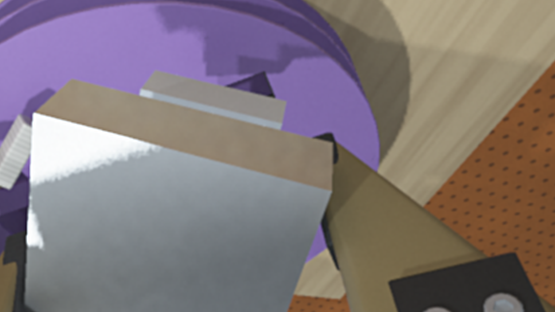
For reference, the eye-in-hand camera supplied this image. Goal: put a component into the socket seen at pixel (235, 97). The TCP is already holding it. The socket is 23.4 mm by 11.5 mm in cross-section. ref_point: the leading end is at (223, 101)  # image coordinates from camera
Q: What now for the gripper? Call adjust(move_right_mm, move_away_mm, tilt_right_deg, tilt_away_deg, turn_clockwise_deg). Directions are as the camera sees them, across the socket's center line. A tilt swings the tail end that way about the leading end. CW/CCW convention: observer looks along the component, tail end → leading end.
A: adjust(4.0, 11.4, 12, 22, -32)
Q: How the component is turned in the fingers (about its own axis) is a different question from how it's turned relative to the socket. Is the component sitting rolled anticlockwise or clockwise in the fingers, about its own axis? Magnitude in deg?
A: clockwise, 33°
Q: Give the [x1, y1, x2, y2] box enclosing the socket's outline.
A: [197, 73, 273, 119]
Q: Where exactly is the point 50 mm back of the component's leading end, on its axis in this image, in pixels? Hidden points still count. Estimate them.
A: (190, 177)
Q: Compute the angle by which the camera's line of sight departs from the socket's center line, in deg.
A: 42°
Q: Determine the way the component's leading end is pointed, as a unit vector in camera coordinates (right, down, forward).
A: [0.29, -0.48, 0.83]
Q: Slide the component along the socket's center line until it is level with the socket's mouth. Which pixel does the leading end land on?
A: (219, 74)
